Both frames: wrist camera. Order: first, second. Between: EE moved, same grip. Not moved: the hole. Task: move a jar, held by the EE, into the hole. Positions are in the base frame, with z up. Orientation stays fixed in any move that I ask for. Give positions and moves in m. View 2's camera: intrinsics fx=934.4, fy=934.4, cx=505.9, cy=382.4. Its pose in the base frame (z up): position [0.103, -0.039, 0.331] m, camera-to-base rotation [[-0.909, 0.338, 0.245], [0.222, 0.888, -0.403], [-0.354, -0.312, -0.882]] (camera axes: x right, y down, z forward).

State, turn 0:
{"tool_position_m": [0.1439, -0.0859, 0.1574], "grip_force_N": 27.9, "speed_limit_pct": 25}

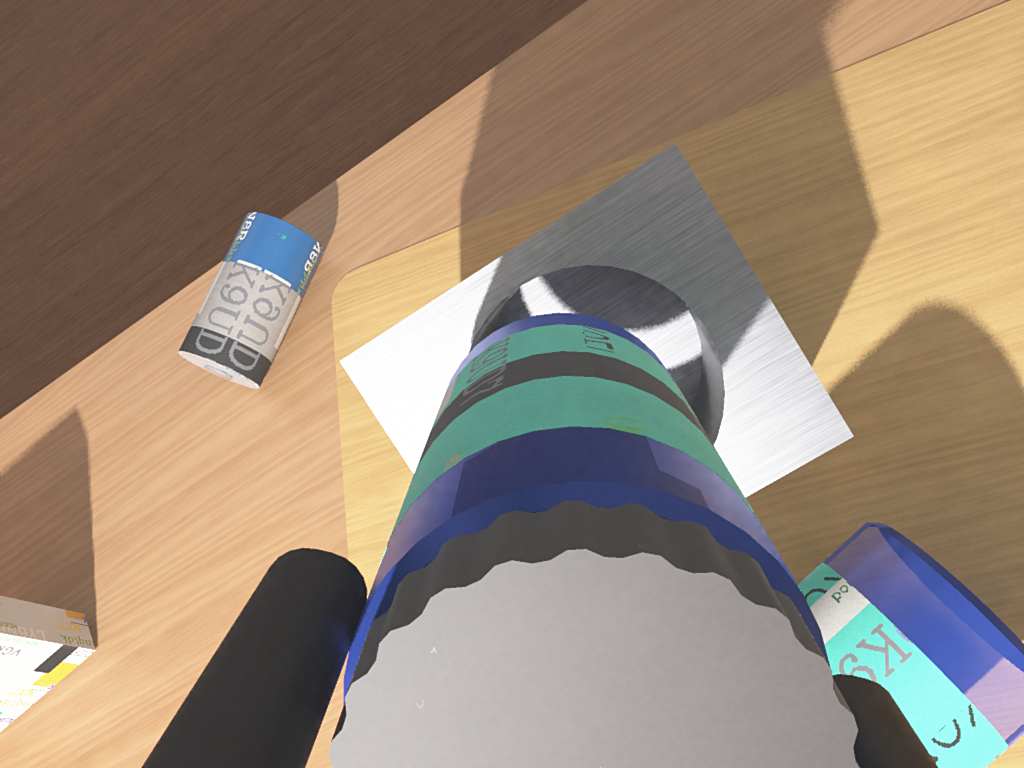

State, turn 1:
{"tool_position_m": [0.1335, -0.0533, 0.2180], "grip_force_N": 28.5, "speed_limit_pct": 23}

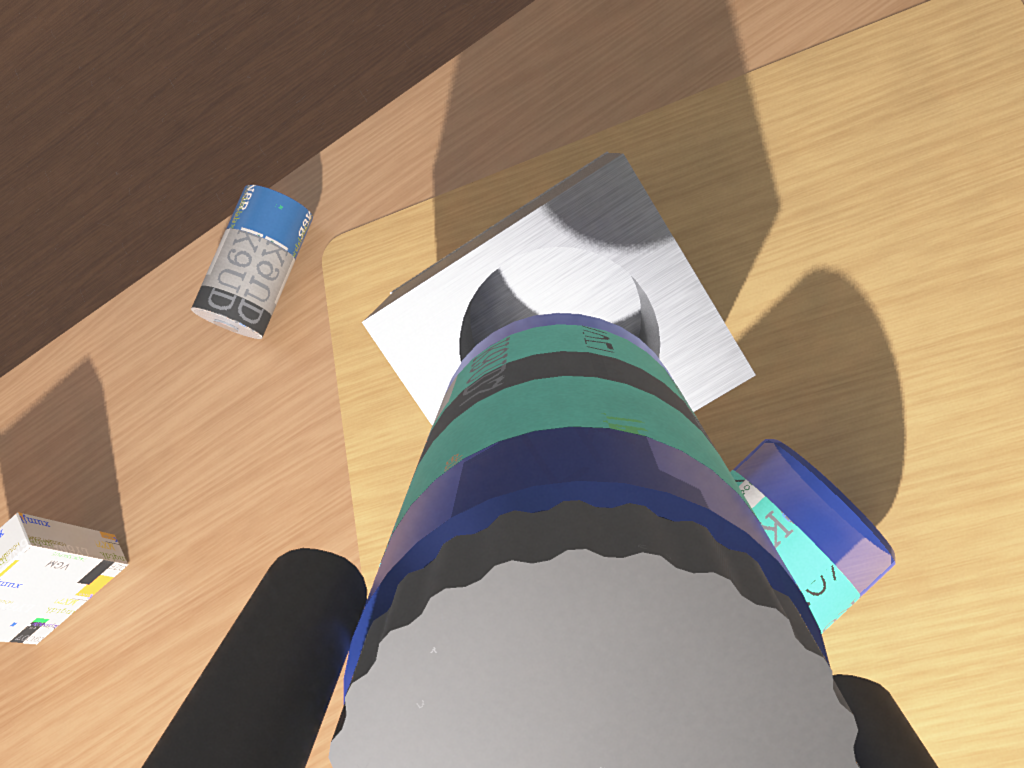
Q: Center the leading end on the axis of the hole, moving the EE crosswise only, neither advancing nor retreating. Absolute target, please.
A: [0.1316, -0.0532, 0.2176]

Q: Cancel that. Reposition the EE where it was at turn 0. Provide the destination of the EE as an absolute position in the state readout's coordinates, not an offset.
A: [0.1439, -0.0859, 0.1574]

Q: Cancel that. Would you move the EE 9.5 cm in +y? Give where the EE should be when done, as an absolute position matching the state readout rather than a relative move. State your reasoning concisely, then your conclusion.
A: Now at [0.1335, -0.0533, 0.2180]
Move by [0.0000, 0.0950, 0.0000]
x: 0.1335 + 0.0000 = 0.1335
y: -0.0533 + 0.0950 = 0.0417
z: 0.2180 + 0.0000 = 0.2180
Final answer: [0.1335, 0.0417, 0.2180]
